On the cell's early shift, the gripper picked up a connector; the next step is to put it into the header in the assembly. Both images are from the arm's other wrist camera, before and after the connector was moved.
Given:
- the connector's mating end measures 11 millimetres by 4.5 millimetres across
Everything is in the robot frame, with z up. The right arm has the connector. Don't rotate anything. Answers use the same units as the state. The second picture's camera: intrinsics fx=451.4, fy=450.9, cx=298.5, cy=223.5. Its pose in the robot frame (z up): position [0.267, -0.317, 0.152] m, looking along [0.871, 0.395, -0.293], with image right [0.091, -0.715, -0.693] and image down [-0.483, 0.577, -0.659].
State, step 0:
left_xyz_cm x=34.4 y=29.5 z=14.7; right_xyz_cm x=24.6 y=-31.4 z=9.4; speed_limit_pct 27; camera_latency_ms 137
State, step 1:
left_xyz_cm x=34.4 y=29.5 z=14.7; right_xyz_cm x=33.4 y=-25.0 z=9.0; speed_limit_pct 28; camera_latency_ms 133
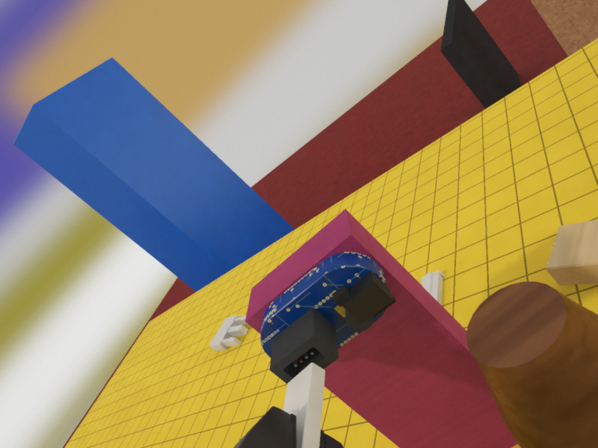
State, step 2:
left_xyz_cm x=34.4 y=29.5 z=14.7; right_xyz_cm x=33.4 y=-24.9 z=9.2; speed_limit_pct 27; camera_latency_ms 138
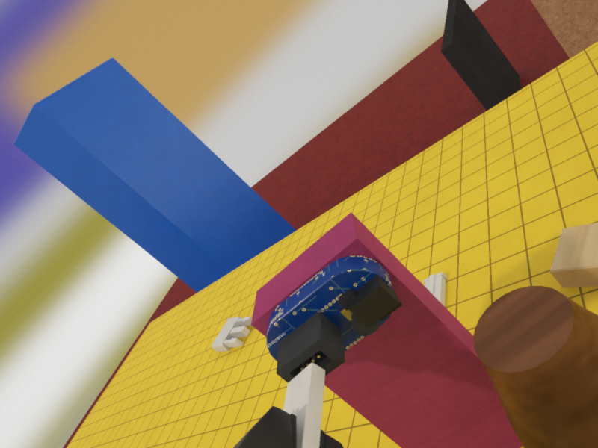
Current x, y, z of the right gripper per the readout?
x=33.4 y=-24.9 z=9.2
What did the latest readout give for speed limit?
27%
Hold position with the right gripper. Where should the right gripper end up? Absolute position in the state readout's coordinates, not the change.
x=33.4 y=-24.9 z=9.2
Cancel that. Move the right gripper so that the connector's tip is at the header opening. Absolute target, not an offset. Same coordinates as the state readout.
x=33.6 y=-25.0 z=9.2
